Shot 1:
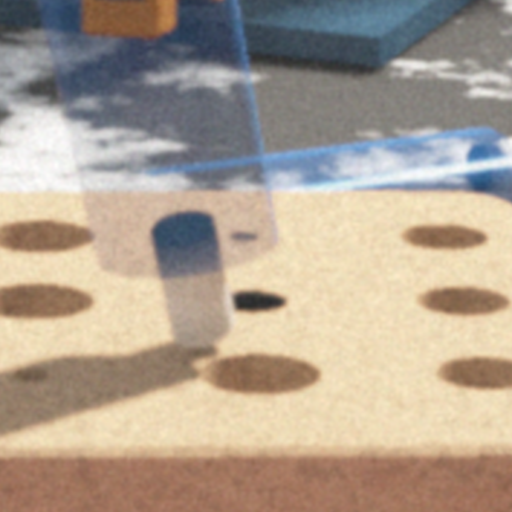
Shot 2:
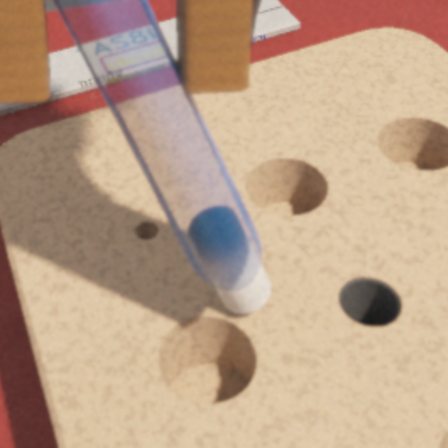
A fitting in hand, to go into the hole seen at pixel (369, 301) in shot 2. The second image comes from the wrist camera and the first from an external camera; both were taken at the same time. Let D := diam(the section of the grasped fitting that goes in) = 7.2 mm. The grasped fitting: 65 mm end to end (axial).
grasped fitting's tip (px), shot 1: (203, 329)
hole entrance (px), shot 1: (251, 301)
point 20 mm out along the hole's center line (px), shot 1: (253, 132)
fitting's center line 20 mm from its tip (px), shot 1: (172, 174)
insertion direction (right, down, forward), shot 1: [-0.03, 0.95, 0.32]
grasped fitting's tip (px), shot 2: (247, 293)
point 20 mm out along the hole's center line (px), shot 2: (369, 194)
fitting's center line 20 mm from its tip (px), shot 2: (193, 186)
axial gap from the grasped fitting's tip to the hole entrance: 2.0 mm
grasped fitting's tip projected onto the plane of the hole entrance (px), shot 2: (248, 303)
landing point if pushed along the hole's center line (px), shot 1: (203, 346)
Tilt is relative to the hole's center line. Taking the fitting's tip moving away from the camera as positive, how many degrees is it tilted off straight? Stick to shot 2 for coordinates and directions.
-3°
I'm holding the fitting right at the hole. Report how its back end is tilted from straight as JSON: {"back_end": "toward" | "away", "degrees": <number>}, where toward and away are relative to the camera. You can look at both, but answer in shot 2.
{"back_end": "away", "degrees": 3}
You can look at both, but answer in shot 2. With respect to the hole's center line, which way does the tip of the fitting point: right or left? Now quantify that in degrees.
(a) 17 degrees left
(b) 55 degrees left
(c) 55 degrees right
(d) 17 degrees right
d
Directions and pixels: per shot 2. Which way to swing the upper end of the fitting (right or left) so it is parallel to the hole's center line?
right
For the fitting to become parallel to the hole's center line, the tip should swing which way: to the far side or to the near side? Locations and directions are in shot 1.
near side
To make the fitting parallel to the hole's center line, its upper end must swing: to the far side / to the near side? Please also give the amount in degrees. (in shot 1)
14 degrees to the far side
